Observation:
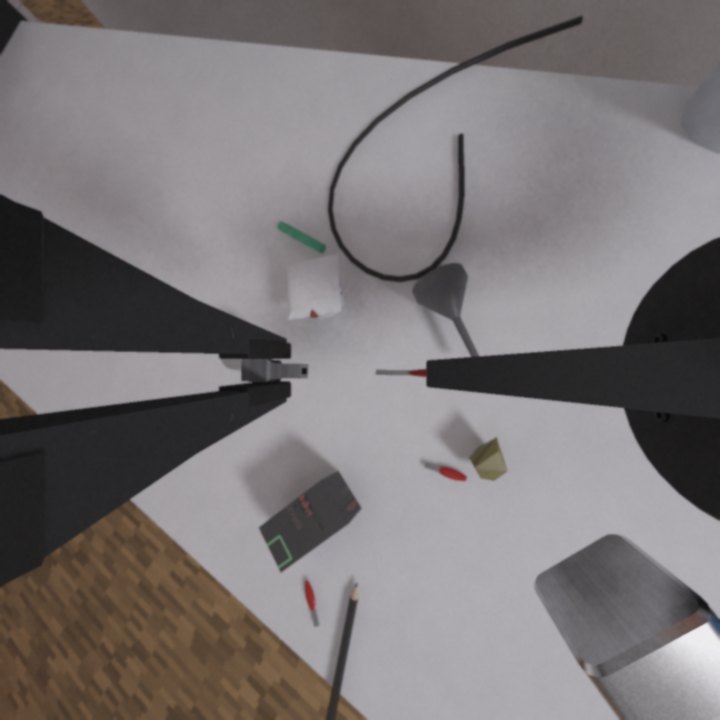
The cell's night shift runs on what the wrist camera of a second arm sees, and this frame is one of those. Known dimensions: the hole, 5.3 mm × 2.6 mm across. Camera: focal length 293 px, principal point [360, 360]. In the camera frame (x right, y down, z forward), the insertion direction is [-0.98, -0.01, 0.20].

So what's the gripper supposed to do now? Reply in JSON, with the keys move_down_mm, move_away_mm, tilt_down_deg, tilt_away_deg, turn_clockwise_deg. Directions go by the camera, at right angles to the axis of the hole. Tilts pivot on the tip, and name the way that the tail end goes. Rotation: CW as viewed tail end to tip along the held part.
{"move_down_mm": 0.0, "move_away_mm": 0.0, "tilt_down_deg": 0, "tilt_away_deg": 0, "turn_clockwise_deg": 0}
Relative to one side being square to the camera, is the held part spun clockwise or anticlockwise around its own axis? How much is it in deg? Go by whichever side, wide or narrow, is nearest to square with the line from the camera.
Hard to tell from this view: probably between 15 degrees clockwise and 22 degrees anticlockwise. A closer look or another angle would help.
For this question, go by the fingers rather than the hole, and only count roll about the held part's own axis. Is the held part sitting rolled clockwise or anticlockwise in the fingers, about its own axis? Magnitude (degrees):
Can't tell exactly from this view: probably between 13 degrees clockwise and 24 degrees anticlockwise. I'd look again from closer, or from another side.
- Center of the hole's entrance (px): [304, 371]
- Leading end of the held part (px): [376, 372]
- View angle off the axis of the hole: 68 degrees
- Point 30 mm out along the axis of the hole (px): [381, 372]
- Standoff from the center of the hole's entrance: 2.81 cm
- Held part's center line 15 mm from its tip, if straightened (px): [418, 373]
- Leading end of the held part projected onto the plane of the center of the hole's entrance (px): [304, 371]
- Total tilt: 0 degrees
